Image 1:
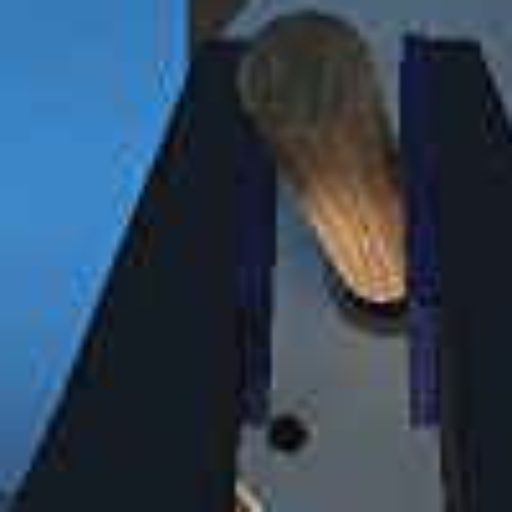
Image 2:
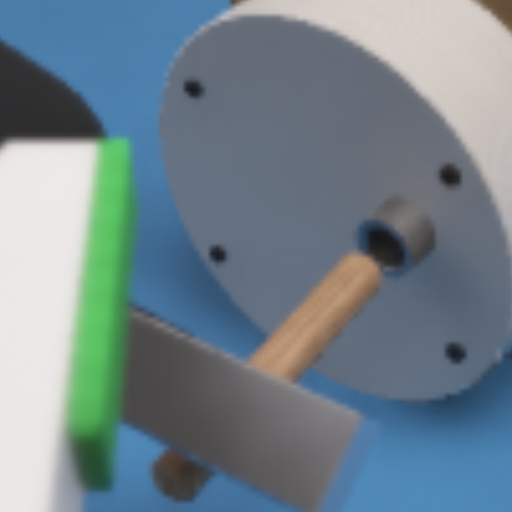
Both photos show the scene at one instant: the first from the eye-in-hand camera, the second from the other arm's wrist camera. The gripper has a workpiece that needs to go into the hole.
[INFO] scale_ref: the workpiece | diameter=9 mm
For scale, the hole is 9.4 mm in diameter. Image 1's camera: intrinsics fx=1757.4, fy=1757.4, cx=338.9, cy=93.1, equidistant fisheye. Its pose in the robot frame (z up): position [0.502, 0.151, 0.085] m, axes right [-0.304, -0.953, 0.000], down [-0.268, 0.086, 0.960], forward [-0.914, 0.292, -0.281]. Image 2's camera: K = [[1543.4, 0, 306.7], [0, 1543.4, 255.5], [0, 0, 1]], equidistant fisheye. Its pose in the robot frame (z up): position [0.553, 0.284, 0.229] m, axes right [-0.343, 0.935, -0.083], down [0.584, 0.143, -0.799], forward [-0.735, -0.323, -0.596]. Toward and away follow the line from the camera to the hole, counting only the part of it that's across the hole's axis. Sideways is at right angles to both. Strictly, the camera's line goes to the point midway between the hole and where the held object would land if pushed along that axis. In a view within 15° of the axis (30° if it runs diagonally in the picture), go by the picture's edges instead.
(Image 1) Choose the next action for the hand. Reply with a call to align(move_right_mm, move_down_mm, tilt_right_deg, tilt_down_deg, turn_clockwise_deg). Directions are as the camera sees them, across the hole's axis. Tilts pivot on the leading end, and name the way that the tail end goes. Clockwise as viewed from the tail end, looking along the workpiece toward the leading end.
align(0.6, 0.3, 6, 0, 0)
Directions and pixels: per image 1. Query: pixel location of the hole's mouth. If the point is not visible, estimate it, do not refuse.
(387, 275)
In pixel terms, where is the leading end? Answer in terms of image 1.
(383, 258)
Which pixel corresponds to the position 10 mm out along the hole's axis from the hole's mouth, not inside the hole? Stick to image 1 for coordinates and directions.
(390, 256)
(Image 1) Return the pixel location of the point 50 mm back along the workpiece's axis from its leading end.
(327, 126)
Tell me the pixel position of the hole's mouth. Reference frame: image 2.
(383, 248)
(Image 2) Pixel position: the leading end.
(363, 270)
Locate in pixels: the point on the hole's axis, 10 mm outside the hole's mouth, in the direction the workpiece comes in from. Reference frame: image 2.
(352, 275)
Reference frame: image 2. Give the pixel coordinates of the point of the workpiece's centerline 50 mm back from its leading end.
(216, 433)
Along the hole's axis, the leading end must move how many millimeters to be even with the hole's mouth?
7.3 mm
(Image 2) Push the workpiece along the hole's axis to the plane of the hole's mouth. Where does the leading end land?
(385, 251)
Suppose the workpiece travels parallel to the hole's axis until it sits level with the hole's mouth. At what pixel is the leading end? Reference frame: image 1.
(382, 272)
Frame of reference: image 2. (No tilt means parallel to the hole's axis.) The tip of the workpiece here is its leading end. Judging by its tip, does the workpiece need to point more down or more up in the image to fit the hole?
down
